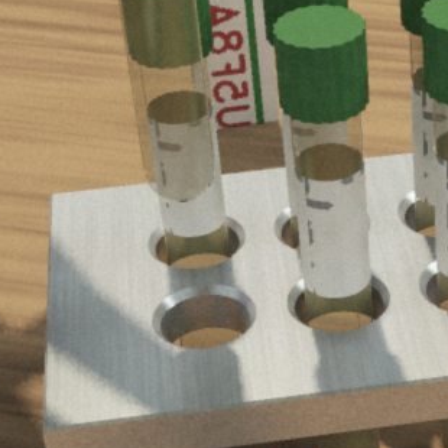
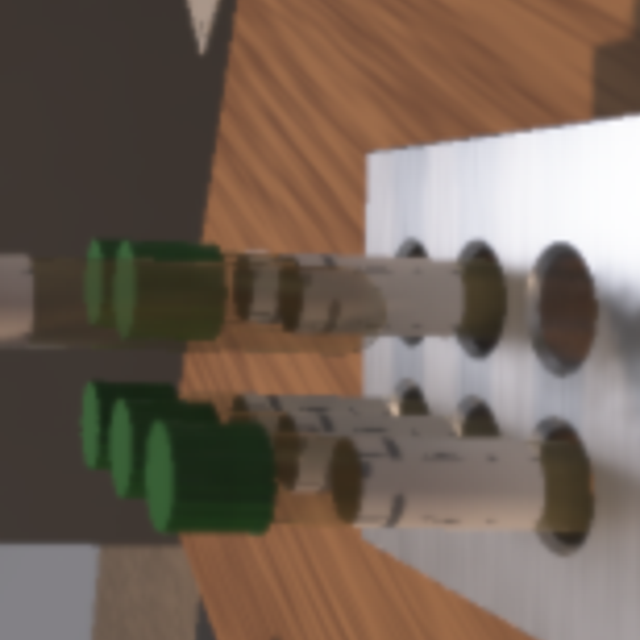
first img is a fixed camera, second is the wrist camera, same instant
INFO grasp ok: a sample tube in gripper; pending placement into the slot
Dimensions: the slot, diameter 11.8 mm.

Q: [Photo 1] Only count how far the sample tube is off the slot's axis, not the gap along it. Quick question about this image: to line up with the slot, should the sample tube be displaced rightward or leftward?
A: It should be displaced rightward.

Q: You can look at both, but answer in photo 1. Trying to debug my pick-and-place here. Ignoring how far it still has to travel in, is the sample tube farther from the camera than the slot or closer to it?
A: Farther
